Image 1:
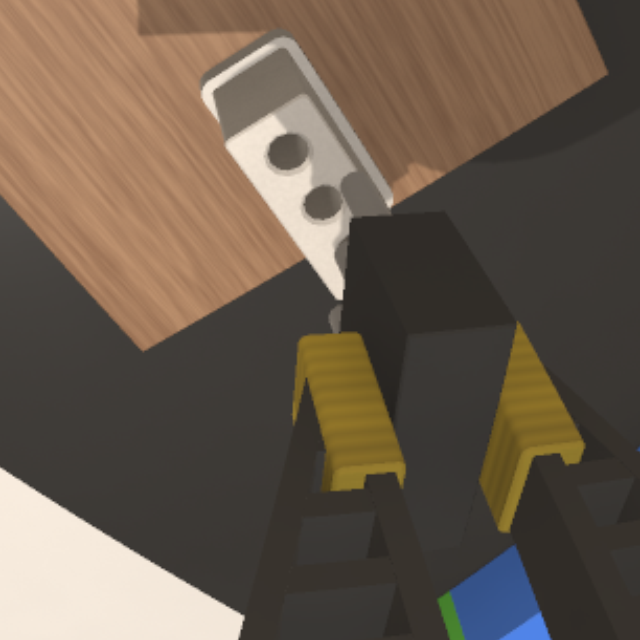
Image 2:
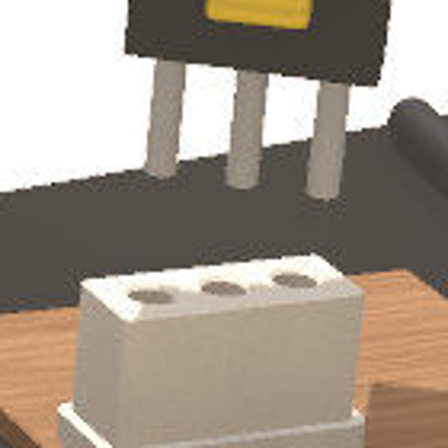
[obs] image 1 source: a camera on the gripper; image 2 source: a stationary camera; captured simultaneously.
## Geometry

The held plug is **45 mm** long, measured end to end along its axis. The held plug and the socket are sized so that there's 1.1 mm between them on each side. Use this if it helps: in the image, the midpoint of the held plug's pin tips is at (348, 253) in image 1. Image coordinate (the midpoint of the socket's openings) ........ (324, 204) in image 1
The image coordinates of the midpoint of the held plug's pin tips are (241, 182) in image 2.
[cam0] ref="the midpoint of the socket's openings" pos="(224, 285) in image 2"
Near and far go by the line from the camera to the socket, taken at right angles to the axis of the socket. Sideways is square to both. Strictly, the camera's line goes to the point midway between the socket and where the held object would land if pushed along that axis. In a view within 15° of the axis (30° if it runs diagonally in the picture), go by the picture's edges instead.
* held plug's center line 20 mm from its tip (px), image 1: (383, 329)
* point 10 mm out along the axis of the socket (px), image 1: (336, 236)
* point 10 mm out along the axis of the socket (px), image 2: (229, 222)
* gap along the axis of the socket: 16.8 mm
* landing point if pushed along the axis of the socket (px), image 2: (231, 287)
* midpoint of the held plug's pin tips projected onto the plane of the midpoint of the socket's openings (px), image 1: (327, 198)
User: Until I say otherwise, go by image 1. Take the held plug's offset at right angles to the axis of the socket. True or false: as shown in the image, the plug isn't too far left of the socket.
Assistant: True
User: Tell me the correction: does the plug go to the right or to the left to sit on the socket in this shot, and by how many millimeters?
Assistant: To the left, 0.9 millimeters
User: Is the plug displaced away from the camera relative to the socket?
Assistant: No
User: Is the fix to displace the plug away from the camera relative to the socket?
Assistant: Yes
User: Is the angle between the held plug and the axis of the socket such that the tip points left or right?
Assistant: left
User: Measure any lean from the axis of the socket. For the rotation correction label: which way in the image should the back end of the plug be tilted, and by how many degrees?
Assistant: Left, 2°
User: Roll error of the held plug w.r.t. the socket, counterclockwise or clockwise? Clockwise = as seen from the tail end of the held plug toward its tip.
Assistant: clockwise
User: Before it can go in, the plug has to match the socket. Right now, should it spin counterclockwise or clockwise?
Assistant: counterclockwise
